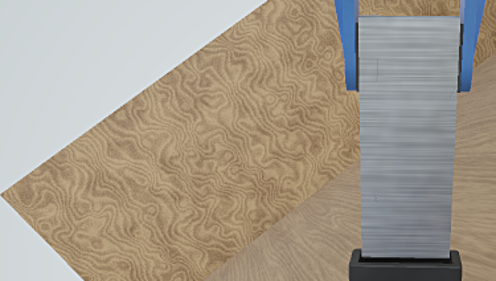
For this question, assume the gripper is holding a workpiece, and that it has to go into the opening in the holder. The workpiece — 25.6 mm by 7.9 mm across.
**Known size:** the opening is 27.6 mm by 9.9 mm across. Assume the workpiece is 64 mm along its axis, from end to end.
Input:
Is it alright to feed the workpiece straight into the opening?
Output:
Yes. It's lined up and straight, so slide it straight in.

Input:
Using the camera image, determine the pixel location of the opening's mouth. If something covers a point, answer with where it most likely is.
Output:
[405, 257]

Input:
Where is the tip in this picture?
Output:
[405, 254]

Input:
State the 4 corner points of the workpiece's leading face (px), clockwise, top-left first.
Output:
[365, 249], [446, 251], [447, 258], [363, 257]

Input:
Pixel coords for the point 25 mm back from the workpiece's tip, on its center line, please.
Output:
[406, 170]

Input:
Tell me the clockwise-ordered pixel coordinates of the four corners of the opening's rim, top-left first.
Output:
[360, 251], [450, 252], [452, 263], [358, 262]

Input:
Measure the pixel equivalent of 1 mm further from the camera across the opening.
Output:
1.1

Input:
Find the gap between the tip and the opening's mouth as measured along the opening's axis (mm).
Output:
0.9

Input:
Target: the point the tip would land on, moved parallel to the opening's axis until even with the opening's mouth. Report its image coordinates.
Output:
[405, 257]

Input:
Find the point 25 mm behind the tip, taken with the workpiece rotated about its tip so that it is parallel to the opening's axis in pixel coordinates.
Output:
[406, 170]

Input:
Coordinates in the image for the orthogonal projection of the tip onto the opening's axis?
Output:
[405, 254]
